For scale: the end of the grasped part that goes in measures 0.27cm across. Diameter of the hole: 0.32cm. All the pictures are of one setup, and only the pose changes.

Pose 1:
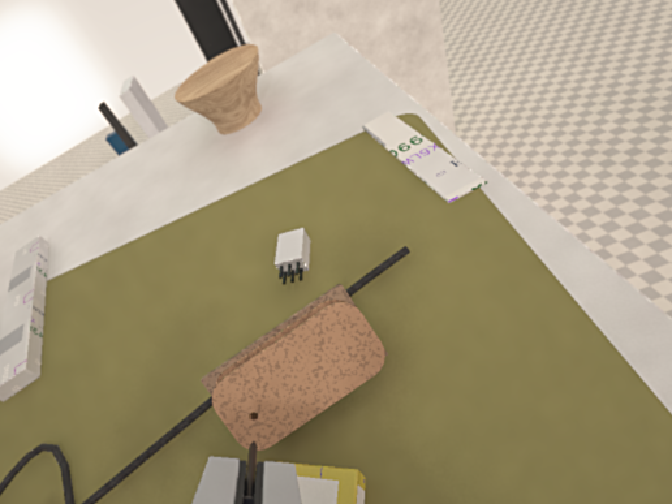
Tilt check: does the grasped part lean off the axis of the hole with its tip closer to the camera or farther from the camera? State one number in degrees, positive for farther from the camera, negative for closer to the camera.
0
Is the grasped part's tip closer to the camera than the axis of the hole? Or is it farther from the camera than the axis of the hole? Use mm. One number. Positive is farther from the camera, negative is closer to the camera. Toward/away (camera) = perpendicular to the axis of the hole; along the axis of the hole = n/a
-2.6
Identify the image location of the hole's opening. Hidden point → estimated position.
[254, 416]
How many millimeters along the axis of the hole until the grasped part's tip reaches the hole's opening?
27.6 mm

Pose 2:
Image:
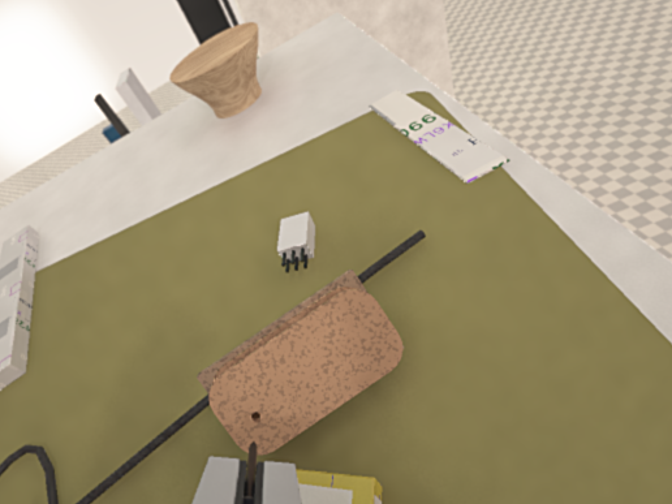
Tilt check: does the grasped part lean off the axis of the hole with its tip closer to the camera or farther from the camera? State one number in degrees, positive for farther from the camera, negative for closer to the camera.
+1
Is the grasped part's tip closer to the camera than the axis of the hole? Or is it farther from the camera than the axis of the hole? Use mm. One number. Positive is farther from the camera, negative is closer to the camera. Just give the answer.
+3.6
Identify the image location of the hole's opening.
[256, 417]
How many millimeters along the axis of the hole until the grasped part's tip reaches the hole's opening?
11.1 mm

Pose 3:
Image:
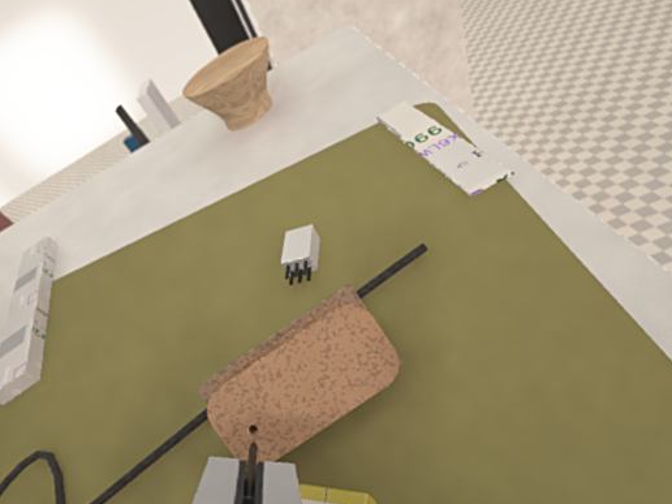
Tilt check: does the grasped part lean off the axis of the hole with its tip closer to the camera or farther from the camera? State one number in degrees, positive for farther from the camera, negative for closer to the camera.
0
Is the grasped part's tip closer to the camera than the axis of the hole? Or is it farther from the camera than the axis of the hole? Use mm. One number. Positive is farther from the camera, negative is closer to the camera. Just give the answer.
-1.8
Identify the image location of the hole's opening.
[253, 430]
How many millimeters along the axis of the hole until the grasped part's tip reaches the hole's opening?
13.0 mm

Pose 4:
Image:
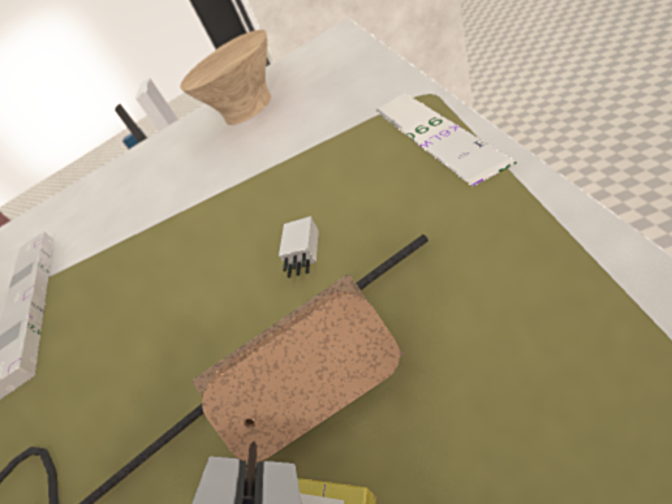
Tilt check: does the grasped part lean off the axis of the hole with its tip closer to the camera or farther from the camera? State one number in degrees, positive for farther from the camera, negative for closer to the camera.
0
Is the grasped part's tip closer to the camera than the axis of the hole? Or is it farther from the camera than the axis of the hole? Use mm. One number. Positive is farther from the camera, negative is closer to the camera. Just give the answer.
+2.0
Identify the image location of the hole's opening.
[249, 423]
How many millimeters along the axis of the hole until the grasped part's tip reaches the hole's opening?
9.4 mm

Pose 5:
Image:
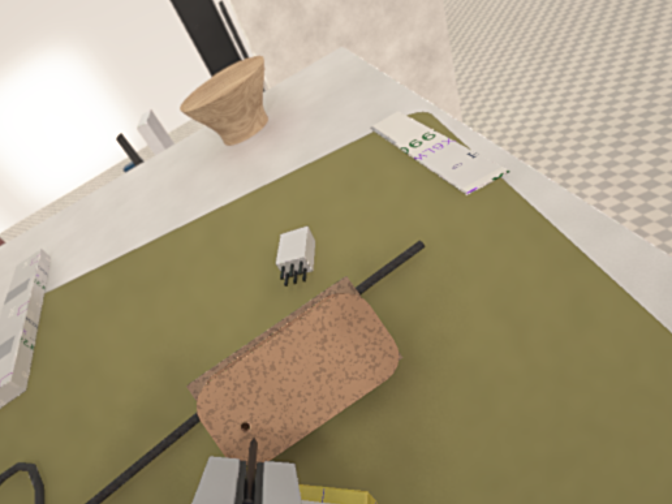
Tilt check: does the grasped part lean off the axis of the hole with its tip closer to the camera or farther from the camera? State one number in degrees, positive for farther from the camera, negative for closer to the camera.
-7
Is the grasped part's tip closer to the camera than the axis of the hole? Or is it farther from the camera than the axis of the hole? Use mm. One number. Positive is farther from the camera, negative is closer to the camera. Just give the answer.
+1.3
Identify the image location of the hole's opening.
[245, 427]
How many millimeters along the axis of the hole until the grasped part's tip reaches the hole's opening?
4.7 mm

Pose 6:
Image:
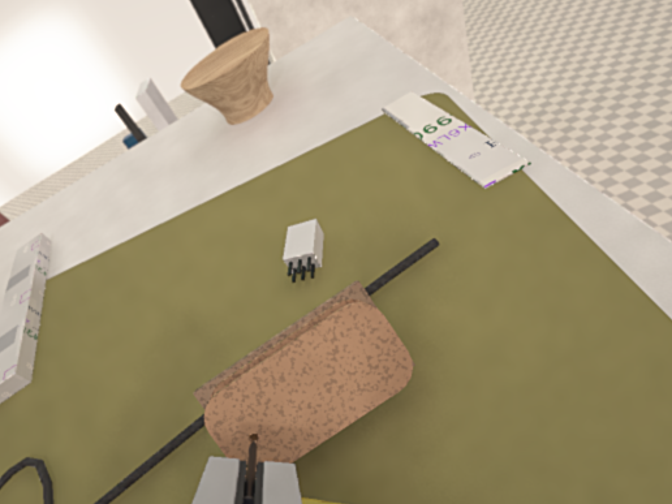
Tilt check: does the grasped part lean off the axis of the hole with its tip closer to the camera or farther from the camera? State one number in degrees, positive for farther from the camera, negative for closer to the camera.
0
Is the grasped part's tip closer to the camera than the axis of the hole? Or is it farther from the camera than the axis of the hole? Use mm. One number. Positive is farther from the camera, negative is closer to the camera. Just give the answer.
0.0
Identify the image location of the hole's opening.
[254, 438]
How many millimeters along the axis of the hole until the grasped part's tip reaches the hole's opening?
1.9 mm
